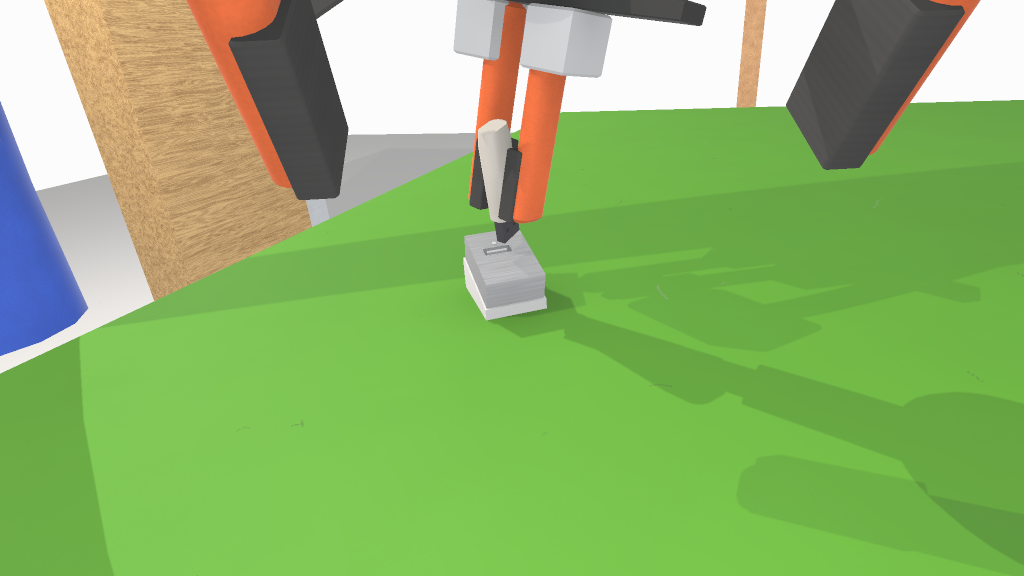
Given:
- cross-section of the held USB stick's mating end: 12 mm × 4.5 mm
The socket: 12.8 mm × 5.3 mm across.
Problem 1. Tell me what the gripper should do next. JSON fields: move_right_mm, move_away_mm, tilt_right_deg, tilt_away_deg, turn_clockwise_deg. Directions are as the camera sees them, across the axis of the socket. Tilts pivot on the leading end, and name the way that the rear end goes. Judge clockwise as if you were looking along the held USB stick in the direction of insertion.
{"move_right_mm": -5.1, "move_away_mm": -3.1, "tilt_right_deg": 8, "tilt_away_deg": 2, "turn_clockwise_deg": 38}
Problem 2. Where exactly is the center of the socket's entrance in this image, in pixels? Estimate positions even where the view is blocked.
(497, 250)
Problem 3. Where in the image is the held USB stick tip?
(508, 235)
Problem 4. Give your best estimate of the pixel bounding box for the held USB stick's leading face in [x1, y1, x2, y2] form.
[497, 227, 519, 244]
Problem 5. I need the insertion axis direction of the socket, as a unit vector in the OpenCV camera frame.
[-0.02, 0.77, 0.64]
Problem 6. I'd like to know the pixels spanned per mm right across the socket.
2.2
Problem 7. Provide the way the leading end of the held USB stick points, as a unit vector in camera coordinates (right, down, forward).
[0.12, 0.75, 0.65]
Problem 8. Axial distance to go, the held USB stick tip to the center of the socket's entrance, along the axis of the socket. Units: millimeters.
6.0 mm
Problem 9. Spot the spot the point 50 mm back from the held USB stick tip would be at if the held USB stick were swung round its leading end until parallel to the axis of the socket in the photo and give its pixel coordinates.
(510, 131)
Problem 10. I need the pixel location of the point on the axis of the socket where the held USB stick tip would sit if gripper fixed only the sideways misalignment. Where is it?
(497, 239)
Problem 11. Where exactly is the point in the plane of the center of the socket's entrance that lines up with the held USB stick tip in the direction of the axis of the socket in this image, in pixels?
(508, 246)
